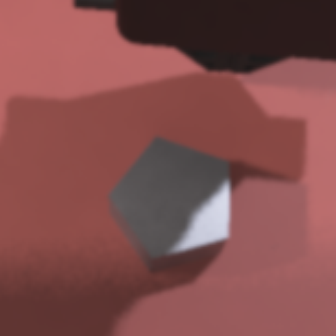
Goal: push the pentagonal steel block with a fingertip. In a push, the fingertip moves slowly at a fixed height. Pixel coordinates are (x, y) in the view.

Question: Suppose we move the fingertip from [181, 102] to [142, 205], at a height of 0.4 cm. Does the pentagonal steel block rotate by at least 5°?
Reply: Yes.
